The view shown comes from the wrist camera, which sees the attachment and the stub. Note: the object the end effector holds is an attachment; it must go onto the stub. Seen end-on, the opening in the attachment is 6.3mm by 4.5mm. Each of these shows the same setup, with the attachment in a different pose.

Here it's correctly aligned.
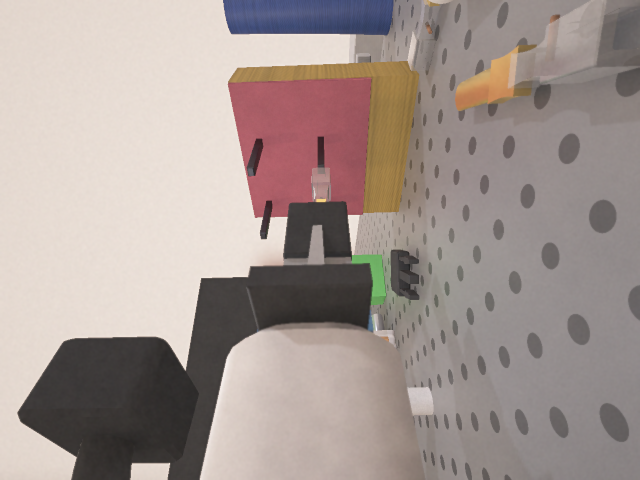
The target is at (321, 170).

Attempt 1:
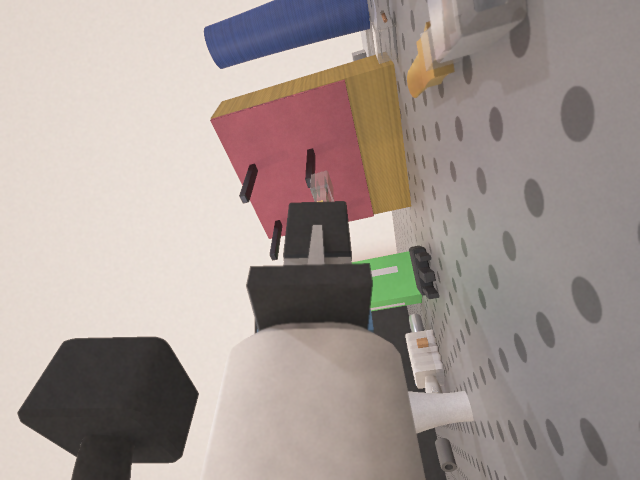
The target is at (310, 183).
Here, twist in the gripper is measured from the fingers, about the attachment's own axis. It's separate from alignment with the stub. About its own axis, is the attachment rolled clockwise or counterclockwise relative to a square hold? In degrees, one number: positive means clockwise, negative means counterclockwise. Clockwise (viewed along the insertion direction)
-16
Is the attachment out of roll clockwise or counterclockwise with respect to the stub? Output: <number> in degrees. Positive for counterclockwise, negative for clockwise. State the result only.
2
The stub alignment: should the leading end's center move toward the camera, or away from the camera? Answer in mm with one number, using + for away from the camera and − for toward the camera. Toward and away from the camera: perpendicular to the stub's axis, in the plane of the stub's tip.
1.9
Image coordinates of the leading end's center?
(322, 181)
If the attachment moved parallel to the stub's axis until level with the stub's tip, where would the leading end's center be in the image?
(322, 180)

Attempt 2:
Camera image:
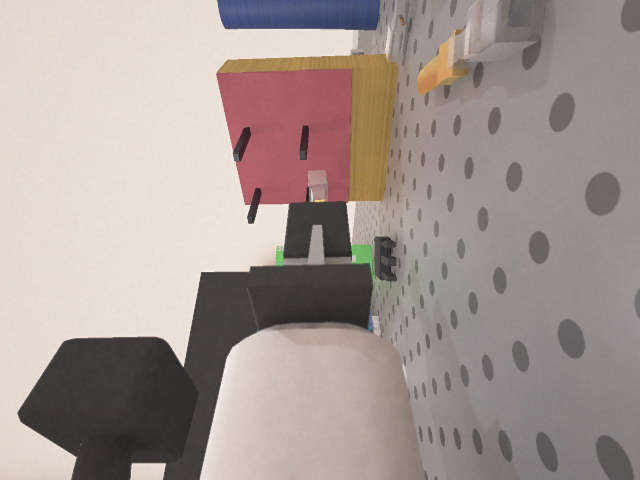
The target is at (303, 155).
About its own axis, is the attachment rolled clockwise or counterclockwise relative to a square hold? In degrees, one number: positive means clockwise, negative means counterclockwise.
0
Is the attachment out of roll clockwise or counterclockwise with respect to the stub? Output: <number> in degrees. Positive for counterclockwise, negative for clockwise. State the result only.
0
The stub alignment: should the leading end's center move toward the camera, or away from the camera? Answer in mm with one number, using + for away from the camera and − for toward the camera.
-2.1
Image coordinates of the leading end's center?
(317, 179)
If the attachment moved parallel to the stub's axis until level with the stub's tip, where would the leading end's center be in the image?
(317, 160)

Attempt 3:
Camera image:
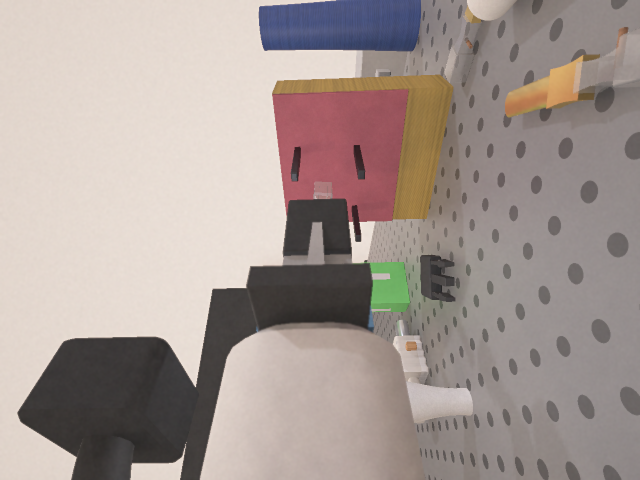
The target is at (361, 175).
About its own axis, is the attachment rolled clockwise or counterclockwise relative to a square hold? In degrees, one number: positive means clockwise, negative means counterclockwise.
4
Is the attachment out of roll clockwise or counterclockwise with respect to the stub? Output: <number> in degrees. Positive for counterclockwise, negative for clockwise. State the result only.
-4
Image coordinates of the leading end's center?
(323, 191)
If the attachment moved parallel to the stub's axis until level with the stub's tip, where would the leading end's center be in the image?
(322, 179)

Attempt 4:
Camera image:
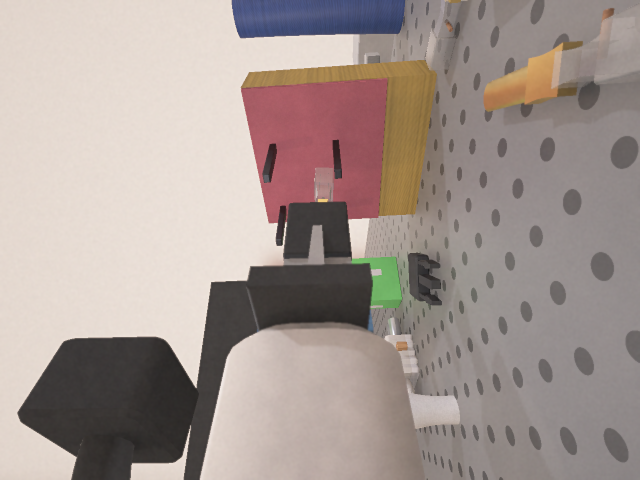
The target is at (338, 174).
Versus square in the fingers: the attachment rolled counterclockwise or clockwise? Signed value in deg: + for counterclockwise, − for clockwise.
-2
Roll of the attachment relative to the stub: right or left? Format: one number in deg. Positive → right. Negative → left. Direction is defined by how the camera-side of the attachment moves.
4
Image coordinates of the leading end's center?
(324, 176)
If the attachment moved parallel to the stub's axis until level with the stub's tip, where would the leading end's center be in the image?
(324, 175)

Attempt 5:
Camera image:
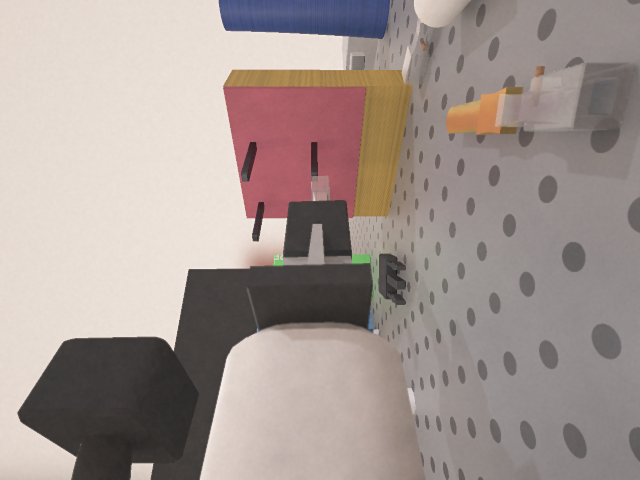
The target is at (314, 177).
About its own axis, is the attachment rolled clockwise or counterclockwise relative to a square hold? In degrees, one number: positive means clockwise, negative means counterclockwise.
0
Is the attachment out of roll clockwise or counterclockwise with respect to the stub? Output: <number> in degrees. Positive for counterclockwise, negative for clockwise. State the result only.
2
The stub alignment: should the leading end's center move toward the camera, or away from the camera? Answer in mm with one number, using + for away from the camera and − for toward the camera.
0.1
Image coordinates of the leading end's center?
(320, 185)
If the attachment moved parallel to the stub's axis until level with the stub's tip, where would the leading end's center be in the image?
(320, 177)

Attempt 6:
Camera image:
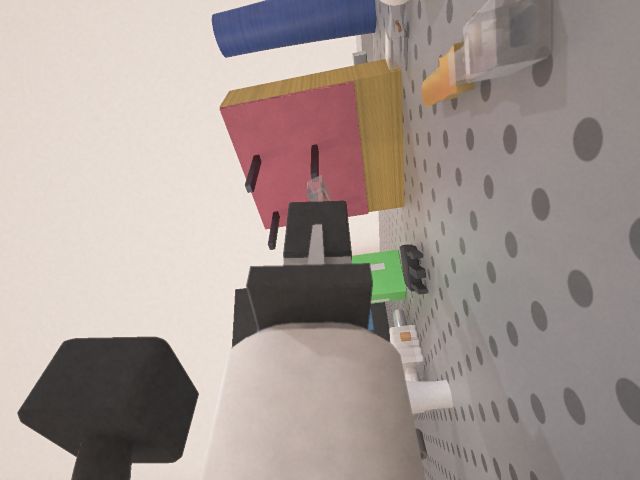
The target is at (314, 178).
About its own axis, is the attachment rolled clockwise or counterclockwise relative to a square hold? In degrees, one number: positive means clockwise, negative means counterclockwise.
-26
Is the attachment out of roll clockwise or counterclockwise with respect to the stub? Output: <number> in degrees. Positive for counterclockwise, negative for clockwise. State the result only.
17
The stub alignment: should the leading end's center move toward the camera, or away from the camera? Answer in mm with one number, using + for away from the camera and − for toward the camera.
0.4
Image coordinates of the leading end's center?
(319, 186)
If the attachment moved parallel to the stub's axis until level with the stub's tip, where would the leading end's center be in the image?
(319, 177)

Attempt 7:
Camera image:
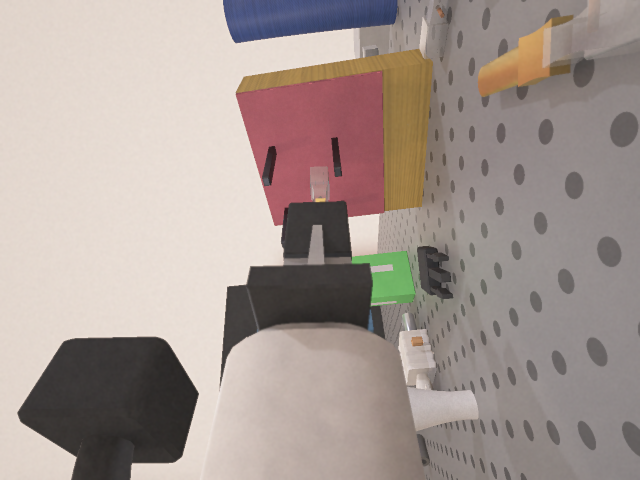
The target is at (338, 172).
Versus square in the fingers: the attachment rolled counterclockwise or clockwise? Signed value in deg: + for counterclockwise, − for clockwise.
0
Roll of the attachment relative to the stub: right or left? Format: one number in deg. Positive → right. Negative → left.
6
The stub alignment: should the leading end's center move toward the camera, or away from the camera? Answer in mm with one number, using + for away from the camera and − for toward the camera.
-0.8
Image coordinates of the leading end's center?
(319, 175)
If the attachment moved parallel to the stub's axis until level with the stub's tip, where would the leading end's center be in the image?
(319, 175)
